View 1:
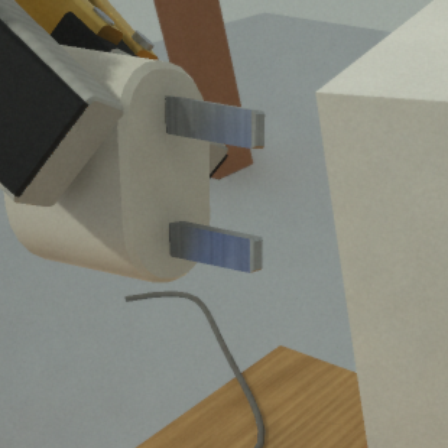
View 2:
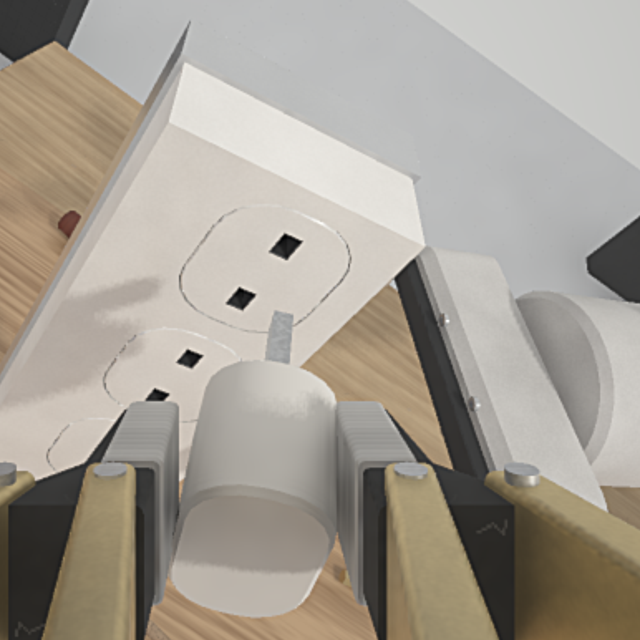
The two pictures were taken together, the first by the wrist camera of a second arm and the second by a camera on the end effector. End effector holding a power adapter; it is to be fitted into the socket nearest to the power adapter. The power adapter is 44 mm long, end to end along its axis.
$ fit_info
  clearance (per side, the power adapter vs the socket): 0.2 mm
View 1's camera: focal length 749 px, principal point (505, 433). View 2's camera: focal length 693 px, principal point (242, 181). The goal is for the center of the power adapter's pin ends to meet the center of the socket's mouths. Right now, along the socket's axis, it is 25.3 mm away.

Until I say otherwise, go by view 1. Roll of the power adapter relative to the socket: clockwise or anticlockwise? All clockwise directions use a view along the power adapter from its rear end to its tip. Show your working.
Across its tip, its midline runs from (257, 271) to (260, 111)
Matched to the socket, that would run from (270, 264) to (246, 114)
So it's rolled about 18° anticlockwise
Final answer: anticlockwise

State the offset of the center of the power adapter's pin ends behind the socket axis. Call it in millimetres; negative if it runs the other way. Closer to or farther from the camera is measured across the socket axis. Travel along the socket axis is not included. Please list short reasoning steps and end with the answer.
View 1: tip at (259, 194), socket at (396, 214)
View 2: tip at (269, 356), socket at (262, 273)
Let g be the gap along the axis, d the offset away from view 1's camera, and s the offset downward in view 1
s ≈ -1.3 mm
In view 1 it looks 24.9 mm out along the axis: 0.95 g - 0.3 d = 24.9
In view 2 it looks 2.7 mm across the axis (right is positive): -1.0 d - 0.04 s = 2.7
Solving: g = 25.4 mm, d = -2.6 mm
Final answer: -2.6

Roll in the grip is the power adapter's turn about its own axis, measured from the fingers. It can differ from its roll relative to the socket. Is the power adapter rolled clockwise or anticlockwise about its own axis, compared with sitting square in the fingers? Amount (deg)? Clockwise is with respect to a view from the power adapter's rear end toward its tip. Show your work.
Across its tip, its midline runs from (257, 271) to (260, 111)
Square in the fingers, that would run from (250, 272) to (268, 113)
So it's rolled about 11° clockwise
Final answer: 11 degrees clockwise

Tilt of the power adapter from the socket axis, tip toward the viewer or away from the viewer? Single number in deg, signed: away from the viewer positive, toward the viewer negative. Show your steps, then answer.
Tip at (259, 194)
30 mm back along its center line: (115, 167)
If it were straight, that would be at (109, 181)
The difference has a component of 6.2 px away from the viewer
At about 3.57 px/mm, that's 6.2 / 3.57 = 1.7 mm
Its rear end leans asin(1.7 / 30) = 3° that way, so its tip points toward the viewer
Final answer: -3

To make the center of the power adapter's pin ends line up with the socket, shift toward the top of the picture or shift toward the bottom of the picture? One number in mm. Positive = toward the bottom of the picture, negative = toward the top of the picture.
1.3

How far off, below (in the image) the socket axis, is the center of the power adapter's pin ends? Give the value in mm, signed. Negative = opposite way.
-1.3

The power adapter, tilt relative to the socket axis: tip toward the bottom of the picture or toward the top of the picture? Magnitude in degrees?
5 degrees down

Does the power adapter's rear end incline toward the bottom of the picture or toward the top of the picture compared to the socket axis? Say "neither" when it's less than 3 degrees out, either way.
up
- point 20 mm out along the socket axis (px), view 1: (292, 204)
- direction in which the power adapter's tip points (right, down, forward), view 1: [0.96, 0.22, -0.17]
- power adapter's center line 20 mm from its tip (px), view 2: (260, 435)
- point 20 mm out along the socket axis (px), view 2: (258, 339)
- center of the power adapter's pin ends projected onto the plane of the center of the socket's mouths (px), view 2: (273, 271)
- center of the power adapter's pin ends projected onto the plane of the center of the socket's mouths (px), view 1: (392, 206)
